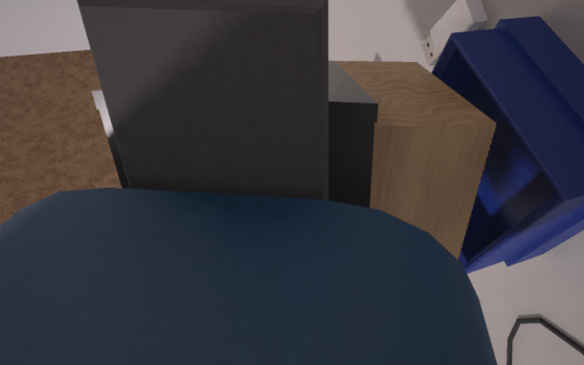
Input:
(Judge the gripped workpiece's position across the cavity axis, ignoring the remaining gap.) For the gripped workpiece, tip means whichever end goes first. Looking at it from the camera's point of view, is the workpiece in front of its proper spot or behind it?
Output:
behind
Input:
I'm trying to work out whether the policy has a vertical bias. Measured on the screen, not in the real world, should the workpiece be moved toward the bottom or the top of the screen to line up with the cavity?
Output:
Bottom
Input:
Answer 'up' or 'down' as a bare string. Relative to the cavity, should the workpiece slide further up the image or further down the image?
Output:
down
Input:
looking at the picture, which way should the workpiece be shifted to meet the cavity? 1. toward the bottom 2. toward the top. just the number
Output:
1
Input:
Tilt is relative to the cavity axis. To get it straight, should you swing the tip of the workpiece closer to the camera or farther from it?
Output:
farther
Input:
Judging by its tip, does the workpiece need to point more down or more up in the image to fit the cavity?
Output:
up
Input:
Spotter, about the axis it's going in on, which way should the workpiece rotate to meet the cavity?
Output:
Clockwise
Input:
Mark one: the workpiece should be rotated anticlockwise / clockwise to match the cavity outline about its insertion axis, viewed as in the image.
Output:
clockwise
